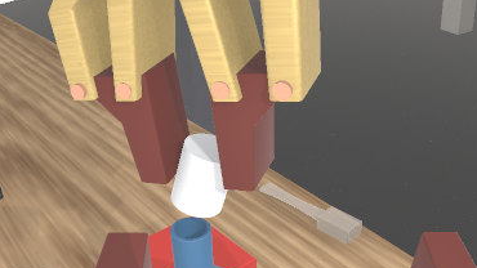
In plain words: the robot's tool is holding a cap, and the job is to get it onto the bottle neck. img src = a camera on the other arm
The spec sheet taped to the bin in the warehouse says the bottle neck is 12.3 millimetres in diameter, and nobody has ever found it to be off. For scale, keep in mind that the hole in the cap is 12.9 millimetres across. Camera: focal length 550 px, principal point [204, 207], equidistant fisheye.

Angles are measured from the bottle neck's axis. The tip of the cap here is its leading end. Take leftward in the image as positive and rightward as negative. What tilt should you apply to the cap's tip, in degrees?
-16°

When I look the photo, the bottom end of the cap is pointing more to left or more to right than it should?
left

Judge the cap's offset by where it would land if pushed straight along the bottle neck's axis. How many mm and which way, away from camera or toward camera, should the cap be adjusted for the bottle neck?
5.0 mm toward the camera.

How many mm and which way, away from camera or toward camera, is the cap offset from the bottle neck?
5.0 mm away from the camera.

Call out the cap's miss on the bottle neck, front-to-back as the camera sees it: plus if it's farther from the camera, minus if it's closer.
+5.0 mm

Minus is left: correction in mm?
-2.4 mm

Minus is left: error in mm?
2.4 mm
